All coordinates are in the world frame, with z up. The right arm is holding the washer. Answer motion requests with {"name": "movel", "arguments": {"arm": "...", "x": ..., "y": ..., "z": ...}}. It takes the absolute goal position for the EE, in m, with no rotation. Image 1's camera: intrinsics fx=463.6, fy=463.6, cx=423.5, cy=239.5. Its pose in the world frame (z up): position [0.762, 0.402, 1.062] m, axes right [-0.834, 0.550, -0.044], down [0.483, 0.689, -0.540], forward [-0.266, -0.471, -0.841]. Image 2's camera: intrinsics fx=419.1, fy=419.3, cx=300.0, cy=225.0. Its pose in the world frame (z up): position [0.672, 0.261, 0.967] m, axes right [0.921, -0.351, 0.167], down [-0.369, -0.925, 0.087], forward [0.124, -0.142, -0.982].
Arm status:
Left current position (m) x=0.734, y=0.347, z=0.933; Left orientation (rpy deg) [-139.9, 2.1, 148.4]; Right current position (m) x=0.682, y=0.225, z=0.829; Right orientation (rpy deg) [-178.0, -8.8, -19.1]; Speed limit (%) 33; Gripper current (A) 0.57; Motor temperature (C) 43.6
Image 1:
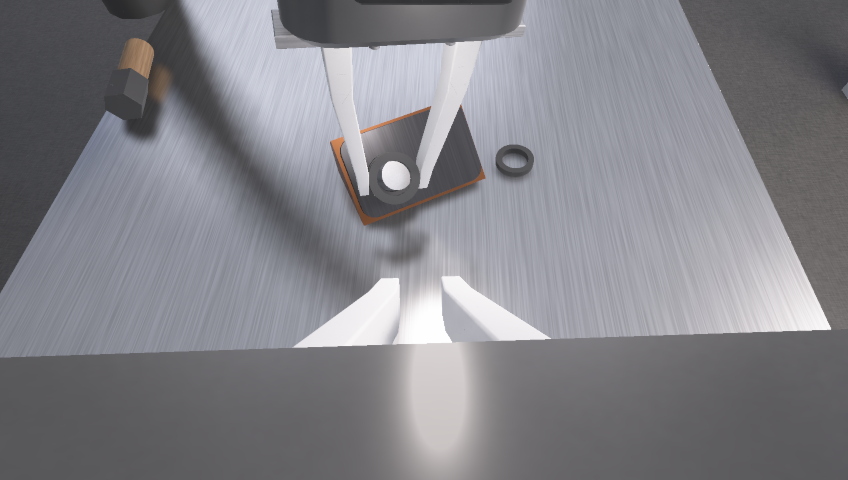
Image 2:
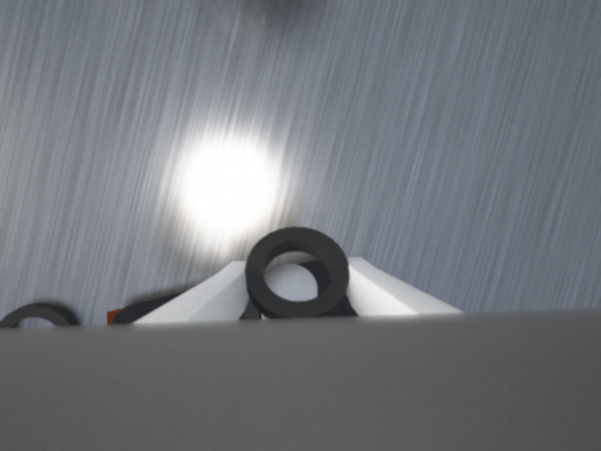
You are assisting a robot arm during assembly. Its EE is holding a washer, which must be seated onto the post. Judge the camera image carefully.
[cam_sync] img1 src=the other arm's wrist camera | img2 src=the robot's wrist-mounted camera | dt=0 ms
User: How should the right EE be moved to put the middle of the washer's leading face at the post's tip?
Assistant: {"name": "movel", "arguments": {"arm": "right", "x": 0.678, "y": 0.223, "z": 0.828}}

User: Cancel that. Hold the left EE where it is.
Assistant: {"name": "movel", "arguments": {"arm": "left", "x": 0.734, "y": 0.347, "z": 0.933}}
